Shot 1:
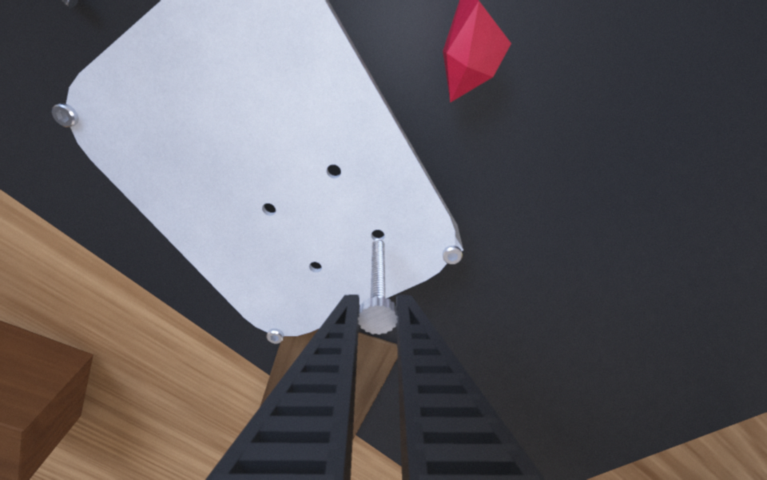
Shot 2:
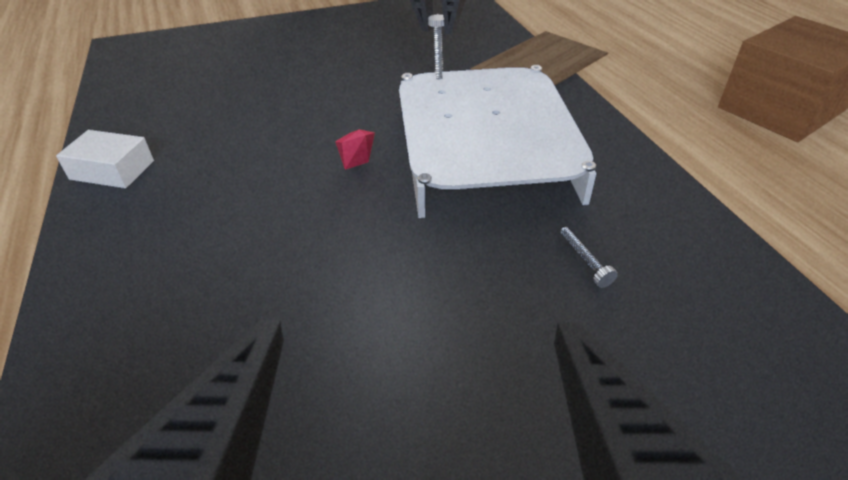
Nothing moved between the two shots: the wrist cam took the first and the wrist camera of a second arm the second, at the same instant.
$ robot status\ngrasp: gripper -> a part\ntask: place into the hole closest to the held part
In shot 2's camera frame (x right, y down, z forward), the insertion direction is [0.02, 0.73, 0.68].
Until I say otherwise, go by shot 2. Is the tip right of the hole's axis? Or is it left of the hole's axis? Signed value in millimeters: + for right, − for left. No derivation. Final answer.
-2

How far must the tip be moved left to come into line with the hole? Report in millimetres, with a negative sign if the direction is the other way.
-2

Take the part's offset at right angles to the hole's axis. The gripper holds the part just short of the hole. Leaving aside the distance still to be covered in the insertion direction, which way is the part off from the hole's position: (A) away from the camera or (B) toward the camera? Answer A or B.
B

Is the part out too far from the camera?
No

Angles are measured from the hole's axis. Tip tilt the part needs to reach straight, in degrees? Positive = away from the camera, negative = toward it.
+4°

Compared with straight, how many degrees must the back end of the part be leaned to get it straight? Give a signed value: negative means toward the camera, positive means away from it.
-4°

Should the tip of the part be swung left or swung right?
It should be swung left.

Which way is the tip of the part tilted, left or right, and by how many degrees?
Right, 2 degrees

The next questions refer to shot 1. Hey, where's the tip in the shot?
(378, 243)

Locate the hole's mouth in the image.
(377, 235)

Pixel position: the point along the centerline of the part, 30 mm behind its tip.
(377, 311)

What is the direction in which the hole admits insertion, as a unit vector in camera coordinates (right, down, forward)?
[0.06, -0.49, 0.87]

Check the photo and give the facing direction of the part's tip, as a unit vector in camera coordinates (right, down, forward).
[0.00, -0.54, 0.84]

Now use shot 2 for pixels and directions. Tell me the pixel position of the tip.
(439, 78)

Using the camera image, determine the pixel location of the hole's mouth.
(442, 92)

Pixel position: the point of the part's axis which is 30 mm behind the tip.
(437, 23)

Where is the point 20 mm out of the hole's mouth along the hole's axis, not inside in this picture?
(442, 58)

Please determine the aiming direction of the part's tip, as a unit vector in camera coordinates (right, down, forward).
[0.05, 0.78, 0.63]

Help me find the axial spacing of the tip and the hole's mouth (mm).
9 mm

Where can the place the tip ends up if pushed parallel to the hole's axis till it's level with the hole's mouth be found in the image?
(439, 93)

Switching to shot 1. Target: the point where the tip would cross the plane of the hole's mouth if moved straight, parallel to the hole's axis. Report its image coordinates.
(380, 229)

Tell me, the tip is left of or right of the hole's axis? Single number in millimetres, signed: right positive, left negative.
0

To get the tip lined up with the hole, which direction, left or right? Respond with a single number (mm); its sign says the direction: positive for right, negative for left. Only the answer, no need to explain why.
0
